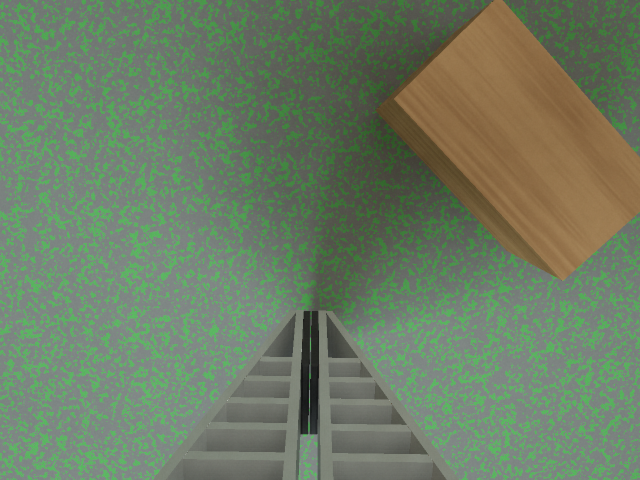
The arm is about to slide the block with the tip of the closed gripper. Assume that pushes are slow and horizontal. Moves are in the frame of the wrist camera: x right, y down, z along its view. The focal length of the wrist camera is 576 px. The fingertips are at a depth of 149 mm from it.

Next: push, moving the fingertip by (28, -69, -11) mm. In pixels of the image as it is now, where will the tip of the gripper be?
(425, 64)

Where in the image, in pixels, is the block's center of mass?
(503, 144)

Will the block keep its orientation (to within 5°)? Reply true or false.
false

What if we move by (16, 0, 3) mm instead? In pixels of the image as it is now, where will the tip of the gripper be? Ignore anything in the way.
(369, 339)

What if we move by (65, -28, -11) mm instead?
(579, 233)

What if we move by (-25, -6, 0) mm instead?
(213, 320)

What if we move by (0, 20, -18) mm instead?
(311, 442)
